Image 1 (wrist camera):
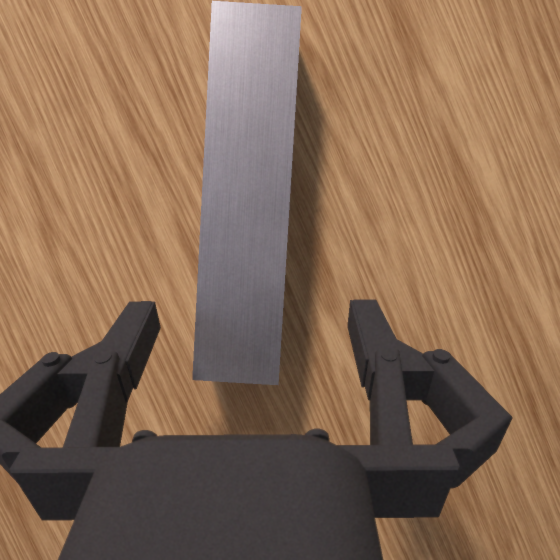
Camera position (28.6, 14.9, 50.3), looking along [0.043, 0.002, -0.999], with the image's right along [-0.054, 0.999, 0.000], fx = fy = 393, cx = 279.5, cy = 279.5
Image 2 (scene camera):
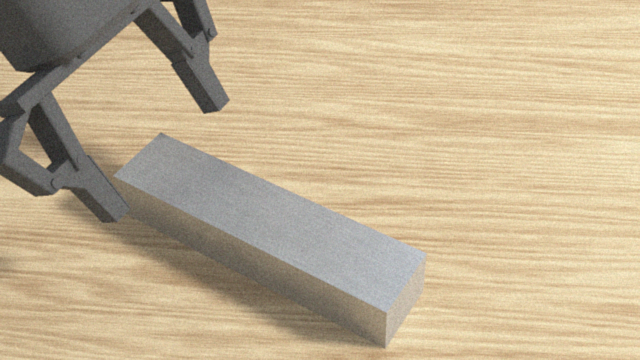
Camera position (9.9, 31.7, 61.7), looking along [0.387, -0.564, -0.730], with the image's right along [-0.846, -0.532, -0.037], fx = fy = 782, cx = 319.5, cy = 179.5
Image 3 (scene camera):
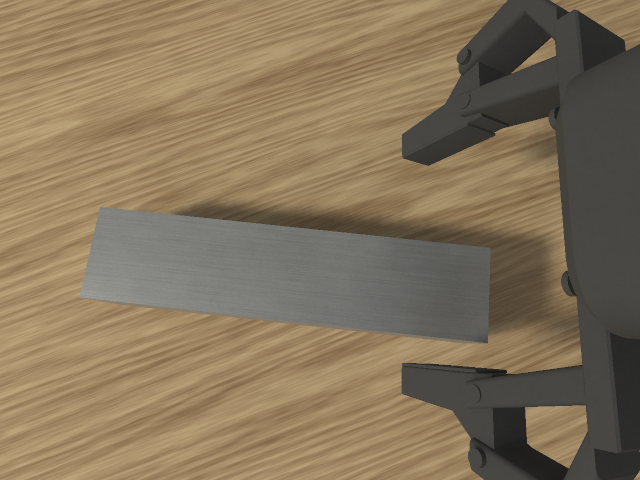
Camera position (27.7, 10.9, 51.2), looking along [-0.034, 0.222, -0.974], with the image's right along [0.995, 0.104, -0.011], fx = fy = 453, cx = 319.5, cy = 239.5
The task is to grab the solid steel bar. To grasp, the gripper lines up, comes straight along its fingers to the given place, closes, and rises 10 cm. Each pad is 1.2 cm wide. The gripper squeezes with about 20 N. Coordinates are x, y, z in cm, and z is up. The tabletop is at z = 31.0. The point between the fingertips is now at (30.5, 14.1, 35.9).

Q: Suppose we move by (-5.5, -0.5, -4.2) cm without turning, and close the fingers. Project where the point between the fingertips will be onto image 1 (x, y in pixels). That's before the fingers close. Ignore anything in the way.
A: (255, 184)

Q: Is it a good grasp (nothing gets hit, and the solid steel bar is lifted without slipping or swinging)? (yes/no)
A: yes

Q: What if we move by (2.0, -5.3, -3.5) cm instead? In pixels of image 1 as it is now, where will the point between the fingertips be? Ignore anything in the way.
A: (141, 340)

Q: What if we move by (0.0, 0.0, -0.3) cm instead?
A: (253, 312)

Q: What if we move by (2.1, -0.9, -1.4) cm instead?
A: (231, 360)

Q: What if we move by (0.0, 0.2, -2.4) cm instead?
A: (261, 306)

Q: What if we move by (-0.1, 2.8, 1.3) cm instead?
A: (335, 319)

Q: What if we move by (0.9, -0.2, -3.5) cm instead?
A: (253, 323)

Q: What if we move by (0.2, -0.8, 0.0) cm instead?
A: (231, 318)

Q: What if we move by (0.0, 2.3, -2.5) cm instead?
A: (310, 309)
